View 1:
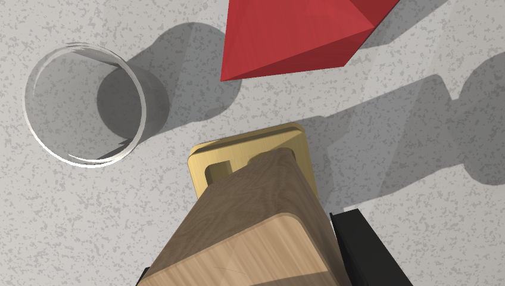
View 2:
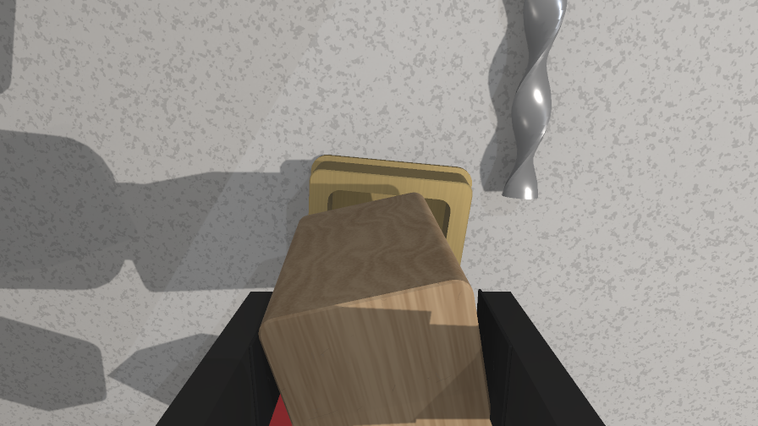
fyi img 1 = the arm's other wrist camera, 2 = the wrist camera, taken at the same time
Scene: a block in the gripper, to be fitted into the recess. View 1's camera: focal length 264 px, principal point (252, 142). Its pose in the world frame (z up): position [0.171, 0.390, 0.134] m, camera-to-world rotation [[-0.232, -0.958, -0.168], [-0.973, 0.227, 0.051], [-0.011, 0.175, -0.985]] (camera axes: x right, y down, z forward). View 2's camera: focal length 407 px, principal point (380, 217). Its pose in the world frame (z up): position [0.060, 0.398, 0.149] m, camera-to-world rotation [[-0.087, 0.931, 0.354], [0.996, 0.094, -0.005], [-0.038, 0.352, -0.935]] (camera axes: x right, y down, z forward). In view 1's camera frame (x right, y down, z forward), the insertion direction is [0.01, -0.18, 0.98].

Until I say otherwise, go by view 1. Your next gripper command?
Swing the block's rear end 5 degrees right, pivoting on its leading end. Twist it 17 degrees clockwise, as seen from its rear end. Move the block 4 mm left. Then slide it straight in.

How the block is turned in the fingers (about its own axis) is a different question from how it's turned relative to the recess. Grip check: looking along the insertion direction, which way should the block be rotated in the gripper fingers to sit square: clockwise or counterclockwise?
Clockwise

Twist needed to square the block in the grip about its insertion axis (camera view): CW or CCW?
CW

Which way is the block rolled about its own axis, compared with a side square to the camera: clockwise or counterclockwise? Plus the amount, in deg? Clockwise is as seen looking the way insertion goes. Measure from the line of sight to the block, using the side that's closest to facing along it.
counterclockwise, 35 degrees

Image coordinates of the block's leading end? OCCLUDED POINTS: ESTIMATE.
(266, 207)

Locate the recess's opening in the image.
(257, 198)

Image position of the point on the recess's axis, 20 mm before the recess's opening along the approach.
(258, 218)

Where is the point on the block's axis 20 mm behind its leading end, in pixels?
(264, 232)

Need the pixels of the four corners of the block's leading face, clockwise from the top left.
(203, 189), (285, 145), (331, 226), (250, 263)

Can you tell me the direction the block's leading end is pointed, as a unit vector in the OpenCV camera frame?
[0.10, -0.21, 0.97]

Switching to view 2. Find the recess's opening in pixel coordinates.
(384, 251)

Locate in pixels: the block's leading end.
(372, 260)

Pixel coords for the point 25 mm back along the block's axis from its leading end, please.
(376, 300)

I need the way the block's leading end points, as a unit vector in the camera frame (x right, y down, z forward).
[-0.06, -0.34, 0.94]

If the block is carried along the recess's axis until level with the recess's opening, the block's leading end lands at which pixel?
(374, 248)

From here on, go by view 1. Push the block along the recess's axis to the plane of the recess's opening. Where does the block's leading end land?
(266, 198)

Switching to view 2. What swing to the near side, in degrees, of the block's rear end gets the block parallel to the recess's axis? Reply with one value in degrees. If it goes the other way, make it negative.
-1
